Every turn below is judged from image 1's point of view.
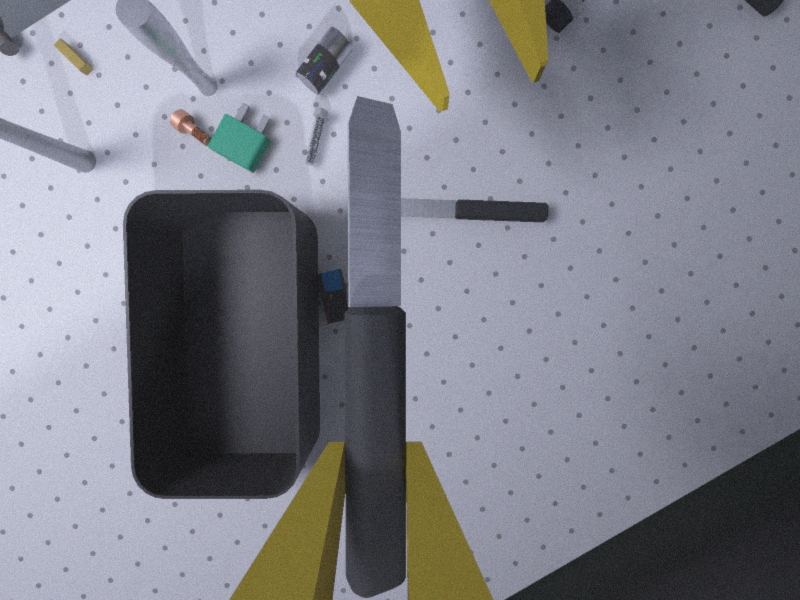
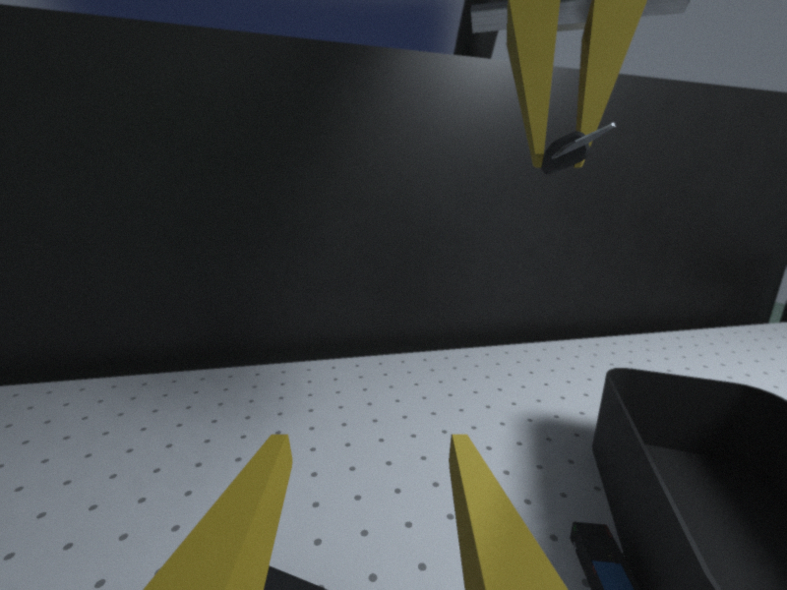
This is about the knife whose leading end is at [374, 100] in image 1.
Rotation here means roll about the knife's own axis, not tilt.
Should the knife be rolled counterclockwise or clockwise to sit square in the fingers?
counterclockwise
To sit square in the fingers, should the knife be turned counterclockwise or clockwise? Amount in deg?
counterclockwise, 26 degrees
